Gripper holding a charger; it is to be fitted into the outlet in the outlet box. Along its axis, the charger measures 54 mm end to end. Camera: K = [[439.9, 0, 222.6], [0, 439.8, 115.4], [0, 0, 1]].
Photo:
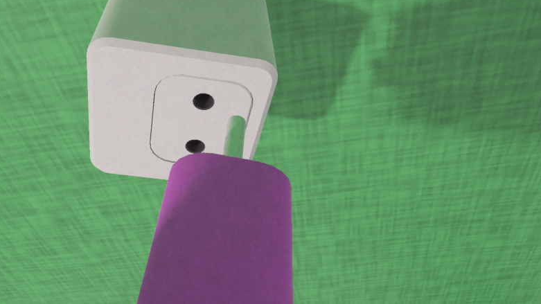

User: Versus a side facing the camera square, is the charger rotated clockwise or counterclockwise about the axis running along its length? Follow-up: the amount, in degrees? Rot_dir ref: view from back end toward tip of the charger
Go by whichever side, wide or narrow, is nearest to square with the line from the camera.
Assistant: 4 deg clockwise

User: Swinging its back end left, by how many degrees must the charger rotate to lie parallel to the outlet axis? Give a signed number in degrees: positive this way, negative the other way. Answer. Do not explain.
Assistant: -6

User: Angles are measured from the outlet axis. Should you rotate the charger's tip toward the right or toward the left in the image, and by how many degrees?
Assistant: Toward the left, 6°

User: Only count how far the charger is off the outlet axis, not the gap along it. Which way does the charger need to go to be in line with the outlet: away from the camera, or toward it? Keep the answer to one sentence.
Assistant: It needs to go away from the camera.

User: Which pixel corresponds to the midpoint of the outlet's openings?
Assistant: [199, 125]

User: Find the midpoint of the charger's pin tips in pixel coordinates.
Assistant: [230, 147]

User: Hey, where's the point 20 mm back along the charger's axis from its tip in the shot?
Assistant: [222, 212]

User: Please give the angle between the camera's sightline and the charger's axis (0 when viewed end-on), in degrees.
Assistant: 46

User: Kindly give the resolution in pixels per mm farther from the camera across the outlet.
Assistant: 2.4

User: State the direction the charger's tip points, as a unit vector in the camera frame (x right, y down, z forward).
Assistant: [0.10, -0.66, 0.74]

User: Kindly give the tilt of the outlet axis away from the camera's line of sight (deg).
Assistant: 42

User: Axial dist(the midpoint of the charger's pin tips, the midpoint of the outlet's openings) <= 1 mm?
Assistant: no

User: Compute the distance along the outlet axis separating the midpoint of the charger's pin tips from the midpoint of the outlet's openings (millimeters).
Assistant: 22

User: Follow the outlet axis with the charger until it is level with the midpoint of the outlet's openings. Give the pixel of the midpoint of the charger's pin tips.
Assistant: [229, 93]

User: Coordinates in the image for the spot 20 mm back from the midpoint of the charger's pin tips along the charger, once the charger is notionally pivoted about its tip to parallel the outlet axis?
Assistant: [231, 212]

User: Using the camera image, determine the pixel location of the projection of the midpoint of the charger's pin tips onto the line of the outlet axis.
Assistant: [195, 179]

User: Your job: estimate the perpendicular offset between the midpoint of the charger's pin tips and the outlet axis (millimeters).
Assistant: 16
